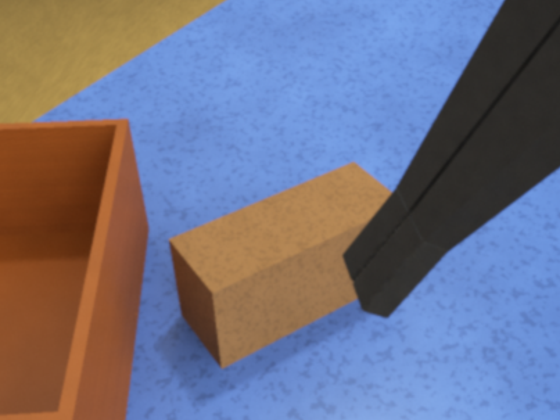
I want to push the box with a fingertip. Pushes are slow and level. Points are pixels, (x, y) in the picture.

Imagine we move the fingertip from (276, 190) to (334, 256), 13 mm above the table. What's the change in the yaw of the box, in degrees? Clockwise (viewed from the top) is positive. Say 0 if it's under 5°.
36
